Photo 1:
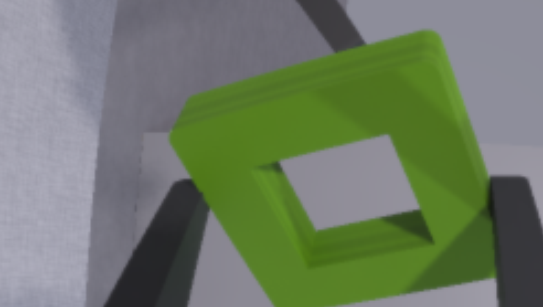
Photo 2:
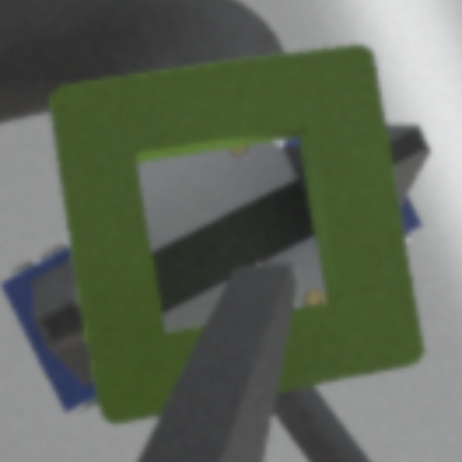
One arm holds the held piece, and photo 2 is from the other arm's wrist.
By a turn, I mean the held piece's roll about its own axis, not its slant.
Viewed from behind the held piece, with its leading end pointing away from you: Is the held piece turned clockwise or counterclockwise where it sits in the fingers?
counterclockwise

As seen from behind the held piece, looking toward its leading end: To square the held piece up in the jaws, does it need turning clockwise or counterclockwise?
clockwise

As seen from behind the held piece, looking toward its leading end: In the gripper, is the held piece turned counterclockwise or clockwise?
counterclockwise

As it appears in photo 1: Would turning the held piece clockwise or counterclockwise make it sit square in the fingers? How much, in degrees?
17° clockwise
